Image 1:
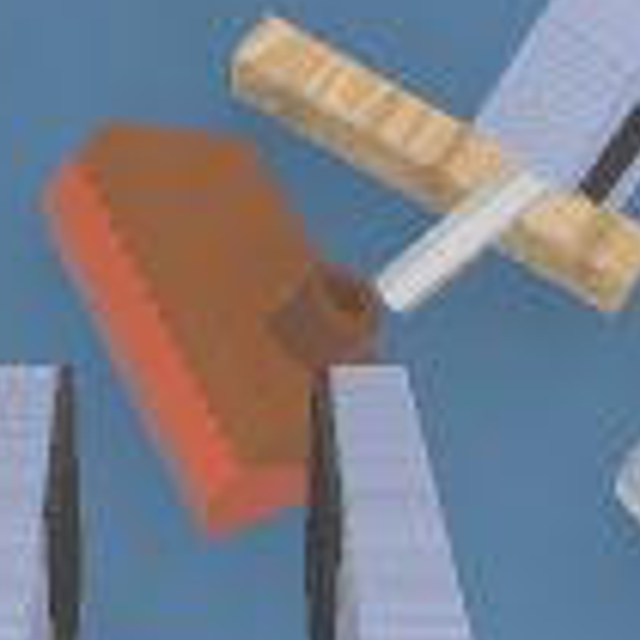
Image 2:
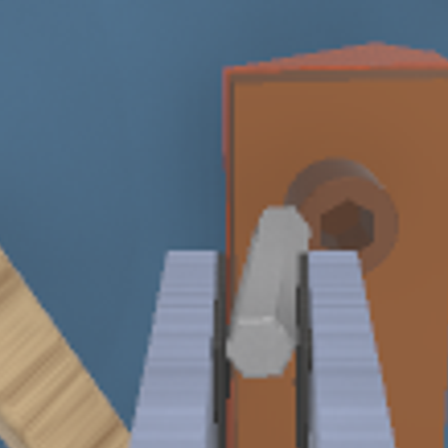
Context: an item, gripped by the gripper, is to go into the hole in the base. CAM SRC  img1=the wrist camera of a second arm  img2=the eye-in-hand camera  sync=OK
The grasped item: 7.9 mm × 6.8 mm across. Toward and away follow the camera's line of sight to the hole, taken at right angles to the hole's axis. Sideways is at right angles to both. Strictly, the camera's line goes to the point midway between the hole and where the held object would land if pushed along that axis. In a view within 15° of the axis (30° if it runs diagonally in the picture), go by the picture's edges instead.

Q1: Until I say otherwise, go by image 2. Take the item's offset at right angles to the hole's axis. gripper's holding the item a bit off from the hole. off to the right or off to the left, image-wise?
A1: to the left
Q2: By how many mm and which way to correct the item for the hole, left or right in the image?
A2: 8.0 mm right
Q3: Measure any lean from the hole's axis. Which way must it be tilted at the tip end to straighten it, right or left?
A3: left
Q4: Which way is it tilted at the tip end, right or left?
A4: right
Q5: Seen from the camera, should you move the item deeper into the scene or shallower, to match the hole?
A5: Deeper
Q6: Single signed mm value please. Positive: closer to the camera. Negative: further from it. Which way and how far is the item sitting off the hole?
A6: 4.6
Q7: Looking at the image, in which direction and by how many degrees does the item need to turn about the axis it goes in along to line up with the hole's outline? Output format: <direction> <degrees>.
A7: counterclockwise 23
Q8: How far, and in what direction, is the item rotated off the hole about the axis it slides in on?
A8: 23 degrees clockwise
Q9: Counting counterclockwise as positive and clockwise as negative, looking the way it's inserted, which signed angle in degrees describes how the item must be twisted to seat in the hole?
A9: 23°
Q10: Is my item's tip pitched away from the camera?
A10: Yes.
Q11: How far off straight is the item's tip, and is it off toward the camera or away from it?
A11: 5°, away from the camera
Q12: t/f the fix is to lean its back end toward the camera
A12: false
